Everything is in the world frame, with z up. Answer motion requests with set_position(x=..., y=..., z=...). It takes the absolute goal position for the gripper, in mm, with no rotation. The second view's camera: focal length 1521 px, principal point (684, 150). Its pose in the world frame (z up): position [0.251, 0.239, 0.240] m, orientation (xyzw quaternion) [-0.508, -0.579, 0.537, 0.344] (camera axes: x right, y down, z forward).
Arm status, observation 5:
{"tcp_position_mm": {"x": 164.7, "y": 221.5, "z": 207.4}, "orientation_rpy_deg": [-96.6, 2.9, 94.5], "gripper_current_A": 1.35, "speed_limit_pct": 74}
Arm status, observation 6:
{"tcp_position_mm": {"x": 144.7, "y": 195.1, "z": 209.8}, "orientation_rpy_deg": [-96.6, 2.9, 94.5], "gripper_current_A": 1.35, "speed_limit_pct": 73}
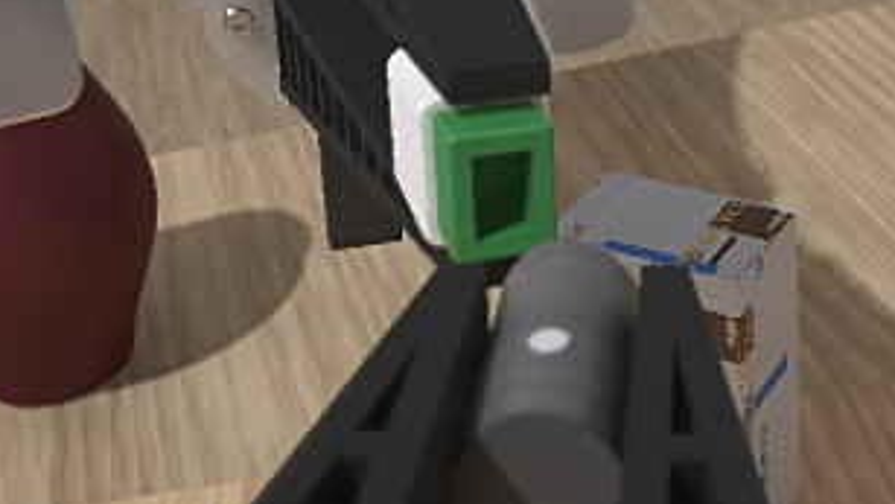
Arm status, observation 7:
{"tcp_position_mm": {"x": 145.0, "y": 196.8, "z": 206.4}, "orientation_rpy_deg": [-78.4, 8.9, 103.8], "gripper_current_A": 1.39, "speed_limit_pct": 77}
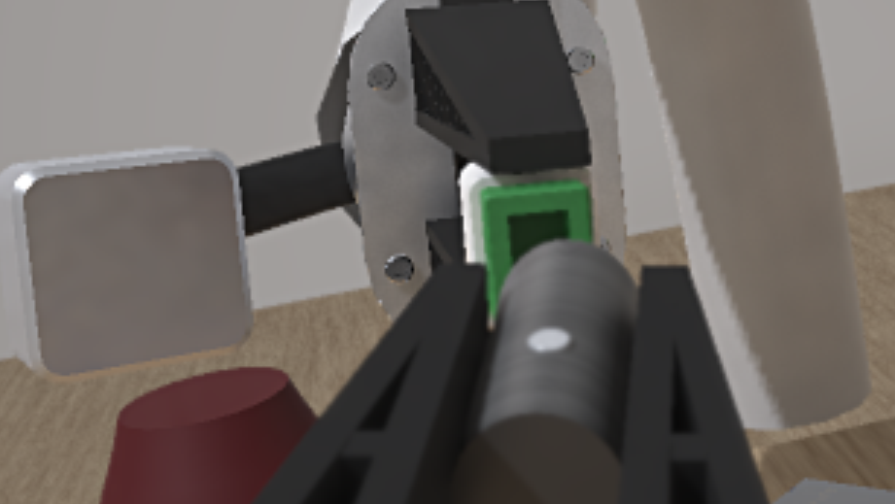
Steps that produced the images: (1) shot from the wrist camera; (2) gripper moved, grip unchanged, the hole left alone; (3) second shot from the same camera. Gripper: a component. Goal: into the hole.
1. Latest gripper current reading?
1.39 A
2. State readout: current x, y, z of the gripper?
{"x": 145.0, "y": 196.8, "z": 206.4}
